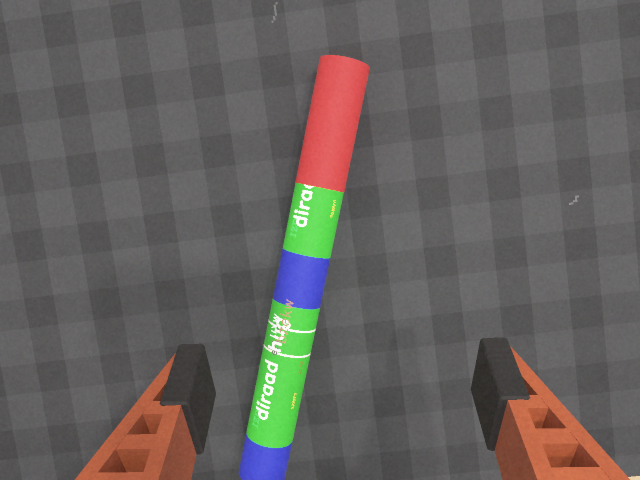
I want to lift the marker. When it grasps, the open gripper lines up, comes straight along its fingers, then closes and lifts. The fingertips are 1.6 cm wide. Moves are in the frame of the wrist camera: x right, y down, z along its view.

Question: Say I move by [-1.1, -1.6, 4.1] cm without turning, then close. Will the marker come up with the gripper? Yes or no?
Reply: Yes

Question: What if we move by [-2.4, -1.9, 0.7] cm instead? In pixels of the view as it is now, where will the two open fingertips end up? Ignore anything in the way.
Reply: [122, 288] and [371, 282]
